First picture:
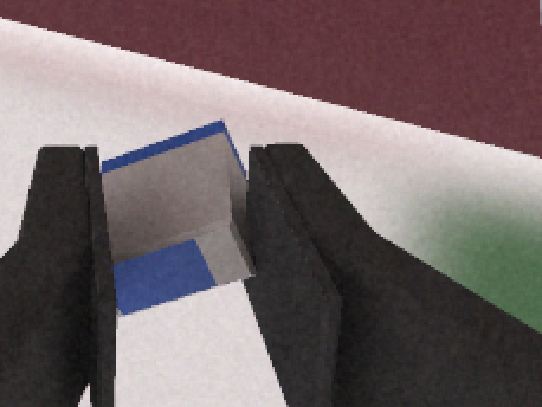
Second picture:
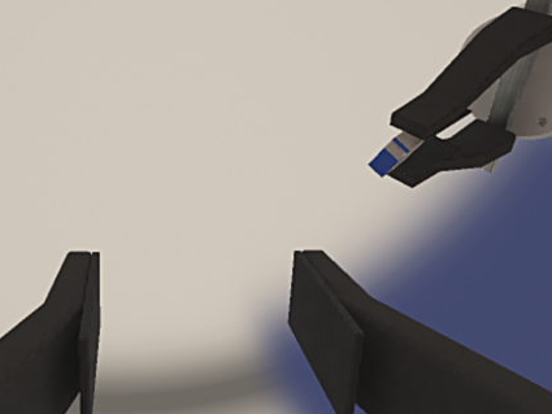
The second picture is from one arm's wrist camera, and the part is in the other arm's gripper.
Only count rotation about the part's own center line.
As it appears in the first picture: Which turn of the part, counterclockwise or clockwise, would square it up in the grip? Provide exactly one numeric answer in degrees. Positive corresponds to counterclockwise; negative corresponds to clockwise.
-25
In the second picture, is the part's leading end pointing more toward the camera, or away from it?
Toward
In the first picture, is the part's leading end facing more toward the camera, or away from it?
Away
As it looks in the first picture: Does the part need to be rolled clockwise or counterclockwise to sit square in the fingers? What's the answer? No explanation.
Clockwise
